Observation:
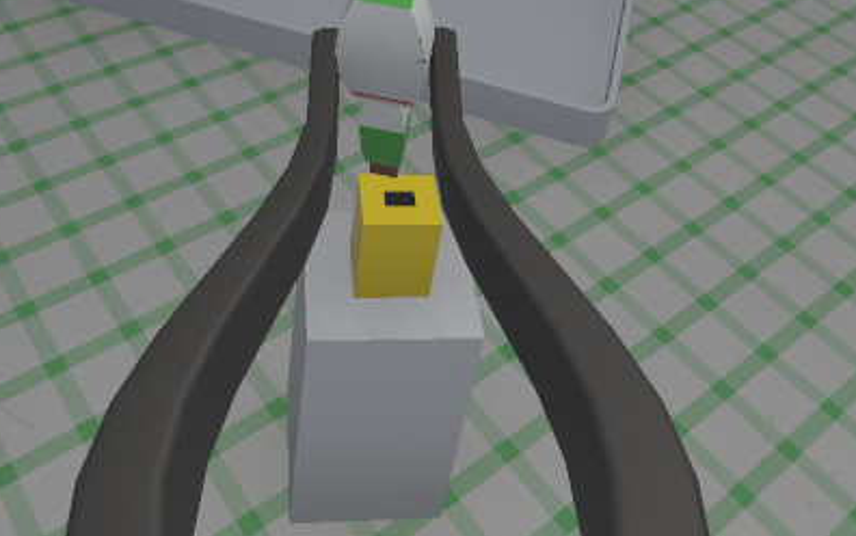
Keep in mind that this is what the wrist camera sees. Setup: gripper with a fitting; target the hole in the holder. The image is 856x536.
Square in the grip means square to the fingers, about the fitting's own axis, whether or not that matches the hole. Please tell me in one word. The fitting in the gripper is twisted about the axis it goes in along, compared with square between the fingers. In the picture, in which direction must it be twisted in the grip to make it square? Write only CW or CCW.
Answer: CCW

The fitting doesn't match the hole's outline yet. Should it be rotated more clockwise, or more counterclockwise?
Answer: It should be rotated more counterclockwise.

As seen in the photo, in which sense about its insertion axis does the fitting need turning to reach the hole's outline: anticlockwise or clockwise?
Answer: anticlockwise

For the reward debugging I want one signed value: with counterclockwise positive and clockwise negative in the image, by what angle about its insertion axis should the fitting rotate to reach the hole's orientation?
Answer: 17°

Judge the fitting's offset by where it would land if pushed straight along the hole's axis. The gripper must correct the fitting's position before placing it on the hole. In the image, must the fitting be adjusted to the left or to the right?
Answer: To the right

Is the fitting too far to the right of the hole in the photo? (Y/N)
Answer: N

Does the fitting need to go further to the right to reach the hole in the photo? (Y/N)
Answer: Y

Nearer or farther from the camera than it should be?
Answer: nearer

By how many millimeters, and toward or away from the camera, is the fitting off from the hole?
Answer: 0.9 mm toward the camera.

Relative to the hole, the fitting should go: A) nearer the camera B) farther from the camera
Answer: B

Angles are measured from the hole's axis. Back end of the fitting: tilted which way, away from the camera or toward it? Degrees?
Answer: Toward the camera, 20°

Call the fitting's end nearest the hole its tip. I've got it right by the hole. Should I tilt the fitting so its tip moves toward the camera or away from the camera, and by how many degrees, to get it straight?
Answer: Tip toward the camera, 20°

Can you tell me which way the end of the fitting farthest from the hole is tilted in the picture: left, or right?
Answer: Left
